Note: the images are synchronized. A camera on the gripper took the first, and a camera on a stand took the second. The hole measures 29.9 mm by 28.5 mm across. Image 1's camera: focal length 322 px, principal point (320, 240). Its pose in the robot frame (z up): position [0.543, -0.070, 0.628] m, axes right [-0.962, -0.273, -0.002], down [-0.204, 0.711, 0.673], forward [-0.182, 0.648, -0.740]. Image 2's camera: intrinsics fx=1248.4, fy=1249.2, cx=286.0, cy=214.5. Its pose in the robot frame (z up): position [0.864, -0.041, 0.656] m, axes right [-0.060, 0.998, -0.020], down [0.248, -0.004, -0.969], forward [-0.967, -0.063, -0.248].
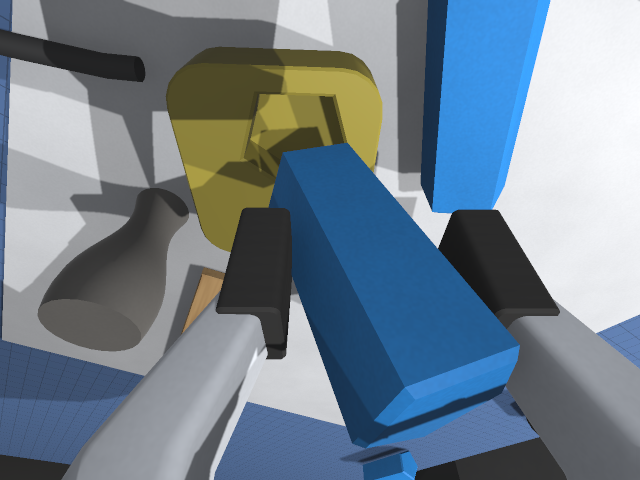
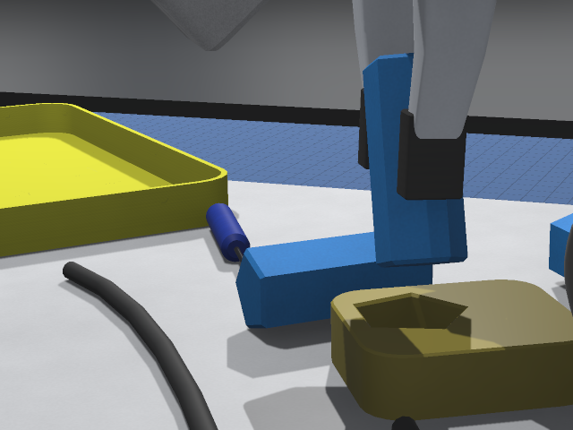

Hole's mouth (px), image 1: (295, 145)
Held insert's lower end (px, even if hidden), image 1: (314, 184)
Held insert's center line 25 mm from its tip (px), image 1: (352, 250)
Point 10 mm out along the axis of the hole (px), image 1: (293, 163)
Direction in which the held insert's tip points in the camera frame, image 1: [-0.32, -0.65, 0.68]
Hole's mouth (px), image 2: (409, 311)
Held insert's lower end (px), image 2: (422, 264)
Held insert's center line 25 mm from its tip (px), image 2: (415, 174)
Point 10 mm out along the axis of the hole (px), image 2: (409, 276)
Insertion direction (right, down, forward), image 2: [0.02, 0.97, 0.25]
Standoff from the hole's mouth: 11.5 mm
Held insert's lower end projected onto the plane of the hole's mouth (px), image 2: (421, 304)
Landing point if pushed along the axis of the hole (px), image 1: (314, 162)
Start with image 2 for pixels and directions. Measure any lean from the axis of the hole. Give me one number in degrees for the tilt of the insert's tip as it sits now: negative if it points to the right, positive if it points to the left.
-5°
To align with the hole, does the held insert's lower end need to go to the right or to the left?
Left
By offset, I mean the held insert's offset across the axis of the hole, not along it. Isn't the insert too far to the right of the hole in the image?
Yes
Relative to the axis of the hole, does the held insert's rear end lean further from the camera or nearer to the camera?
Further
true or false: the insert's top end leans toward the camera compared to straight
false
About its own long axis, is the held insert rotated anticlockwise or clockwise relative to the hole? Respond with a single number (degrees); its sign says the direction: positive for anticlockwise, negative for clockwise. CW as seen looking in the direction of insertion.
1
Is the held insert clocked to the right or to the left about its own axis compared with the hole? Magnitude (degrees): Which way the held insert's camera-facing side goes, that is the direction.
Right, 1°
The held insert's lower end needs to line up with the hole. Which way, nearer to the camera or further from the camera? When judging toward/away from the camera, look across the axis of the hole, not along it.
Nearer
